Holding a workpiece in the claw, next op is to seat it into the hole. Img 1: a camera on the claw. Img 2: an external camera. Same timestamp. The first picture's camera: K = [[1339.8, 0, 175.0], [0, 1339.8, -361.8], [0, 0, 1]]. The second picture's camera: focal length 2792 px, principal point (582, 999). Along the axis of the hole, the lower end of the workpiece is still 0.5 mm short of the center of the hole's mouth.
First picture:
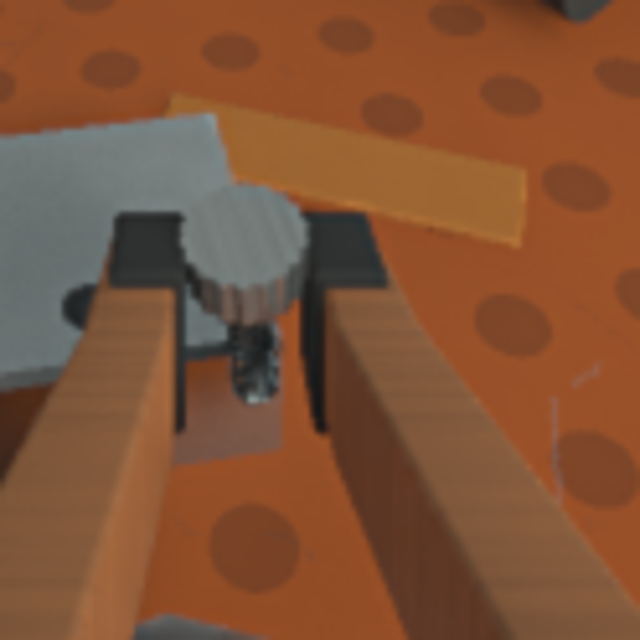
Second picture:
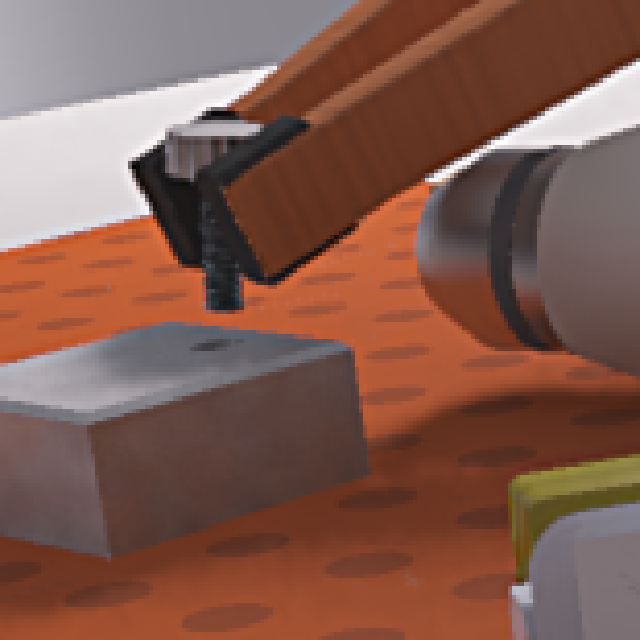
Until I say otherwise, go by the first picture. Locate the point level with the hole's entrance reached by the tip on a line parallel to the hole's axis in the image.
(255, 386)
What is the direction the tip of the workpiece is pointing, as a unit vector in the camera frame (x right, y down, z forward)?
[0.08, 0.90, 0.43]
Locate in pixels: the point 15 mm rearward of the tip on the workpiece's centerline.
(248, 297)
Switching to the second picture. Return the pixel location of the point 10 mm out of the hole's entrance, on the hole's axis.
(205, 271)
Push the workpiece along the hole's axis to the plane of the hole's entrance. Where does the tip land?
(225, 312)
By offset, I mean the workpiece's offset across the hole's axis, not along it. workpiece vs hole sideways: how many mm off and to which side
2 mm, right
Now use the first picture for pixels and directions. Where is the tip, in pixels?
(255, 383)
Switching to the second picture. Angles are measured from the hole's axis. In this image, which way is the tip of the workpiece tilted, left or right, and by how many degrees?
Left, 7 degrees
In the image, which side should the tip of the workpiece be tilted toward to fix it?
Right
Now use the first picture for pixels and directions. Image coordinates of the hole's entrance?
(89, 306)
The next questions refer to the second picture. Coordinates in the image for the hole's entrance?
(217, 344)
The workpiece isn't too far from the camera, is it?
Yes, it is.
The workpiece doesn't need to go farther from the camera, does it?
No, it doesn't.
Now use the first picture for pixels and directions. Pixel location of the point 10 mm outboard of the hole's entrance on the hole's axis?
(88, 246)
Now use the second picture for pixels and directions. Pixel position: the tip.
(224, 309)
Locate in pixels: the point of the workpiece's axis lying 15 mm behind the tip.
(219, 204)
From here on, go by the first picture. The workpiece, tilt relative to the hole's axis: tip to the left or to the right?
Right
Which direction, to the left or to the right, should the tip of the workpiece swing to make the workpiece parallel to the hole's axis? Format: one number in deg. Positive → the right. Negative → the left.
-5
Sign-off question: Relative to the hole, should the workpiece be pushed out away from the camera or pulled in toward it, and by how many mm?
Out away from the camera, 11 mm
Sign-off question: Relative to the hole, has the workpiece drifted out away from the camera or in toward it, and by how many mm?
In toward the camera, 11 mm
